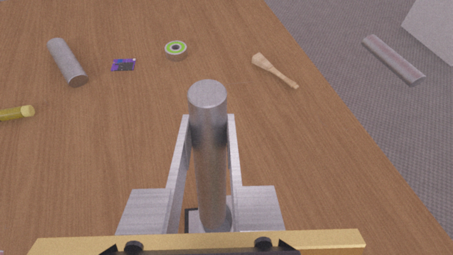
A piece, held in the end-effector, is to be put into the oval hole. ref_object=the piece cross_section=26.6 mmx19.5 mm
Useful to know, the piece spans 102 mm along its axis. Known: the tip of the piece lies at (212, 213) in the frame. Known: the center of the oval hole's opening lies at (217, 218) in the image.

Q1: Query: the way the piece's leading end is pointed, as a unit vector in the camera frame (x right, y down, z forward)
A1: [-0.01, 0.79, 0.62]
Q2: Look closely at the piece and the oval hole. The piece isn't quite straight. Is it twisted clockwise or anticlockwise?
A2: clockwise
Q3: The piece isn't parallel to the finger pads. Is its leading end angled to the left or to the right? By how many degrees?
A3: 0°
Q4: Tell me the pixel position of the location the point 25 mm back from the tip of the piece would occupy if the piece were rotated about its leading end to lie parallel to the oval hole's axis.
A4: (211, 200)
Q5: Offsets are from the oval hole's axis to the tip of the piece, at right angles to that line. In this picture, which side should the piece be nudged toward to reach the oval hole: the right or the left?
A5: It should be nudged toward the right.
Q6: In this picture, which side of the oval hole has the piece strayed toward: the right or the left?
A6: It has strayed toward the left.
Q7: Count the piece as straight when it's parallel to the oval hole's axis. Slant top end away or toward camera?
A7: toward
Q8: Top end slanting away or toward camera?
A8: away
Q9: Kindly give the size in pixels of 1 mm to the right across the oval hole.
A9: 1.3
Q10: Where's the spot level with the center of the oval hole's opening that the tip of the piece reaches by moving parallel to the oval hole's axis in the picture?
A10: (213, 216)
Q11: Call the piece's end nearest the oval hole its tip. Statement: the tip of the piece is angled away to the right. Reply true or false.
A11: false
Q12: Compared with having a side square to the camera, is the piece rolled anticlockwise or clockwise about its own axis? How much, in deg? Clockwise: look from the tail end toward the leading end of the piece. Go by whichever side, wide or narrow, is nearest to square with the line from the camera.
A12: 3° clockwise
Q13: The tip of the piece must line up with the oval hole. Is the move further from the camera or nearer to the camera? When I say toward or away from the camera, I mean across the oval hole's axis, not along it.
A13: nearer
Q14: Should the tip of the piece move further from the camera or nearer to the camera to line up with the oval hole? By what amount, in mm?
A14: 1.8 mm nearer
